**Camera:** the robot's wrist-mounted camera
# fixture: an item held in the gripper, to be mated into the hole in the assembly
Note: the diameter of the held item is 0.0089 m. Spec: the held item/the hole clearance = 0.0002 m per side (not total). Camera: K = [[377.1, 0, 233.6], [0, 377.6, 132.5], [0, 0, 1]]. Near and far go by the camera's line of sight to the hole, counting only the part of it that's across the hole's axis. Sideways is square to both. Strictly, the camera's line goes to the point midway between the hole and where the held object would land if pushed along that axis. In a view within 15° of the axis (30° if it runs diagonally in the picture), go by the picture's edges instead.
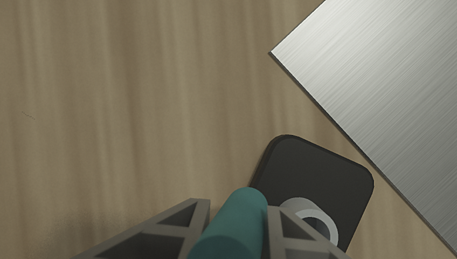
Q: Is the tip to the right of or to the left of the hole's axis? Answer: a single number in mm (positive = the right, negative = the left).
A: -9.0
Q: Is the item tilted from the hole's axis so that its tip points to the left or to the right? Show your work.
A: Tip at [246, 208]
20 mm back along its center line: [234, 237]
If it were straight, that would be at [253, 235]
The difference has a component of 17.2 px to the left
At about 6.47 px/mm, that's 17.2 / 6.47 = 2.7 mm
Its rear end leans asin(2.7 / 20) = 8° that way, so its tip points to the right
So: Right
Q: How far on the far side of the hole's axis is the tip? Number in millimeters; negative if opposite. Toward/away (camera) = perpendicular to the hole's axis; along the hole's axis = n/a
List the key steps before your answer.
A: Tip at [246, 208], hole at [309, 237]
Gap along the axis ≈ 6.2 mm
Pushed straight in, it lands at [245, 202]
Its miss has a component of 61.5 px nearer to the camera
Scale that way ≈ 4.44 px/mm
Offset = 61.5 / 4.44 = 13.9 mm
So: -13.9
